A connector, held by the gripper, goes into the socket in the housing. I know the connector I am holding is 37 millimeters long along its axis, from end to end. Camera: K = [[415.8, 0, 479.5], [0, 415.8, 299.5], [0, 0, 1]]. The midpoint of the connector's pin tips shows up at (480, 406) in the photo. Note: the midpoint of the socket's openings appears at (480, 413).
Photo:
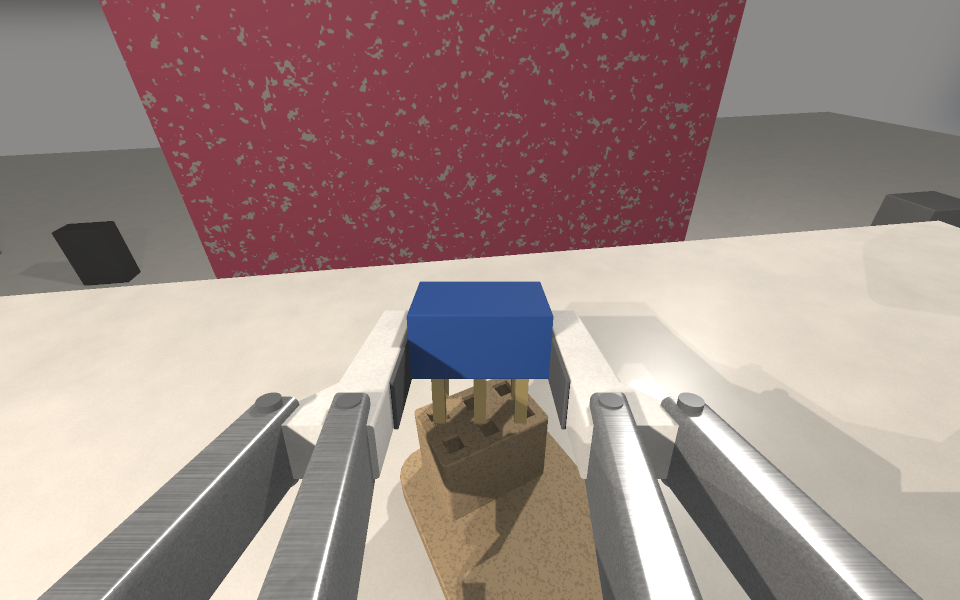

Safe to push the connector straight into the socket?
Not yet. Swing the connector's top 10° towards the camera, pivoting on its leading end. Roll it 28° counterclockwise, as seen from its top. Then push it straight in.

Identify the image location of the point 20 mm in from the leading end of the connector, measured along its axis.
(480, 351)

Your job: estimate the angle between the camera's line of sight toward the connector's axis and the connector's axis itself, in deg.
53

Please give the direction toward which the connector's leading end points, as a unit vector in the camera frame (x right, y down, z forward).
[0.00, 0.92, 0.39]

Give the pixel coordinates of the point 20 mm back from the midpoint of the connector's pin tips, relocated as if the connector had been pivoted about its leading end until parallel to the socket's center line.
(478, 357)

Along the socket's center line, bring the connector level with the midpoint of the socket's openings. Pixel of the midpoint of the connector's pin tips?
(480, 414)

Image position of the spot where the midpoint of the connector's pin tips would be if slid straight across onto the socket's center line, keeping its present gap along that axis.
(480, 406)
